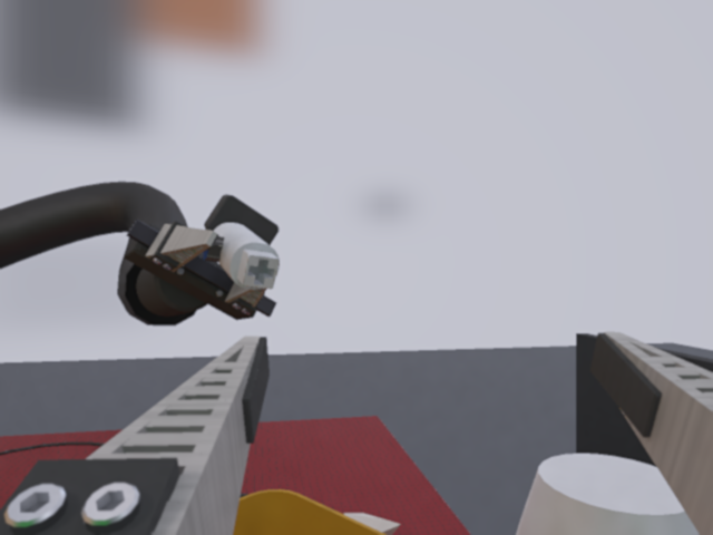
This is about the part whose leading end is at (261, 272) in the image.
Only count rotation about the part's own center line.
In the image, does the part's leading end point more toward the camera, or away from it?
Toward
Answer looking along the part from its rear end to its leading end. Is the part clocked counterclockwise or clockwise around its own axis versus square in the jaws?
Clockwise
